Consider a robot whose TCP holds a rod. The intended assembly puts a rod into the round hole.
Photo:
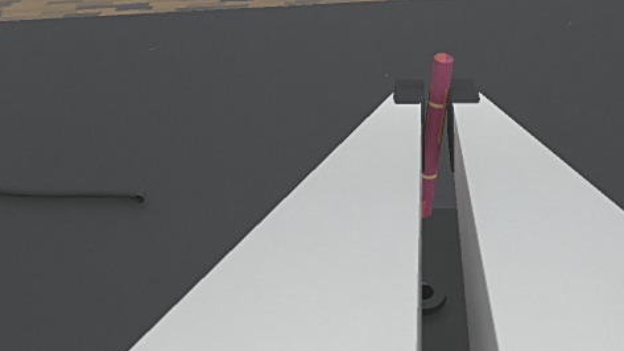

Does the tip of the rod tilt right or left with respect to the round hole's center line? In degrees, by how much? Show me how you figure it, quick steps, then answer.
Tip at (421, 213)
30 mm back along its center line: (439, 90)
If it were straight, that would be at (420, 90)
The difference has a component of 19.1 px right
At about 4.84 px/mm, that's 19.1 / 4.84 = 3.9 mm
Its top leans asin(3.9 / 30) = 7° that way, so its tip points left
So: 7° left
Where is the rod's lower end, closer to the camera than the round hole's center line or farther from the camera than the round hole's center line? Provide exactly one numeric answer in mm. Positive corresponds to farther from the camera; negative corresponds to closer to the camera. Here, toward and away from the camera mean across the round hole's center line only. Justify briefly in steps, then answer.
Tip at (421, 213), round hole at (423, 291)
Gap along the axis ≈ 19.2 mm
Pushed straight in, it lands at (422, 284)
Its miss has a component of 6.9 px farther from the camera
Scale that way ≈ 3.33 px/mm
Offset = 6.9 / 3.33 = 2.1 mm
So: 2.1
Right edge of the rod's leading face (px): (428, 214)
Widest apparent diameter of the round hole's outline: 20 px
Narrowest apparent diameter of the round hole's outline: 15 px
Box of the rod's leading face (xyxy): [414, 208, 428, 217]
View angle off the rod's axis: 53°
